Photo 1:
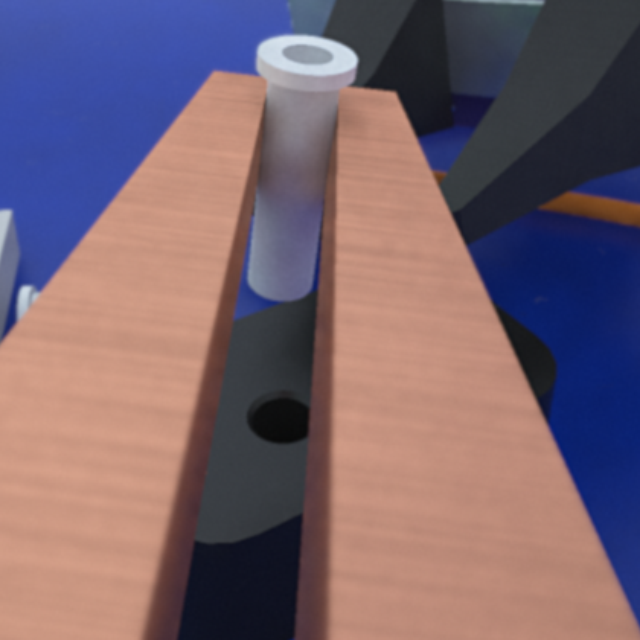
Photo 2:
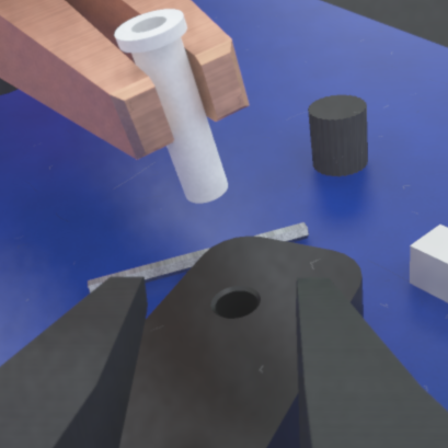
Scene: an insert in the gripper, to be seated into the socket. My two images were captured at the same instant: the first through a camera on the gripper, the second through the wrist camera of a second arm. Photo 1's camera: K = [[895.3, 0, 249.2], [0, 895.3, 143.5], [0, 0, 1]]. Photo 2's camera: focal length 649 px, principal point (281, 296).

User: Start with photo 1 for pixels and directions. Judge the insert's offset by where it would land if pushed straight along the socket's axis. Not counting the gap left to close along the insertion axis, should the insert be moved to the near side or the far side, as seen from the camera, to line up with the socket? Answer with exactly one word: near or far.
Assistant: far
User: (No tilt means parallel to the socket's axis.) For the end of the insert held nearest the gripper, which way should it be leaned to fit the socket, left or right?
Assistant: left
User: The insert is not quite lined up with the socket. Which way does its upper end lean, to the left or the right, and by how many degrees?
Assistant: To the right, 7°
